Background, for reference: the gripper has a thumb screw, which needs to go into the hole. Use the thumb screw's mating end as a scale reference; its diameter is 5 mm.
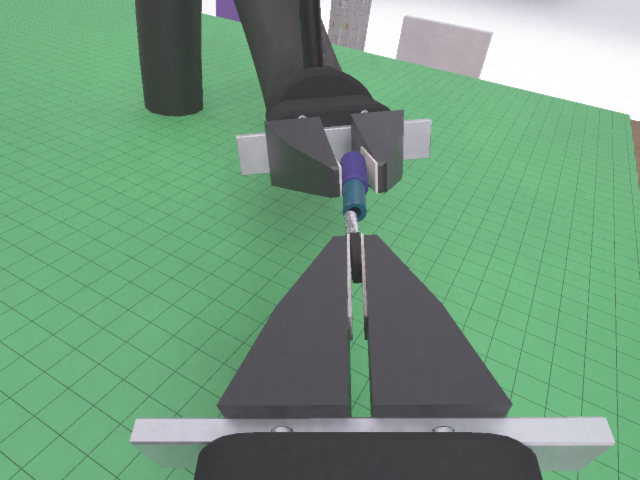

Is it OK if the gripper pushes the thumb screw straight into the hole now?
No. Tilt the thumb screw's rear end 2.9 degrees left and 7.1 degrees to the far side, pivoting on its leading end. Move the thumb screw 1.8 mm right. Then guide it straight in.
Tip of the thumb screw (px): [350, 216]
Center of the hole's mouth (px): [354, 212]
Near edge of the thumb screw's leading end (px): [350, 210]
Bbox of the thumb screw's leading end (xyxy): [344, 210, 356, 222]
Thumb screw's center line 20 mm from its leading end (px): [353, 240]
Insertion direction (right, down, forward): [0.05, -0.57, 0.82]
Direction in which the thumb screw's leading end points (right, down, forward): [0.00, -0.46, 0.89]
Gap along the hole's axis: 2.6 mm
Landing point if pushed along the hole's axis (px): [350, 212]
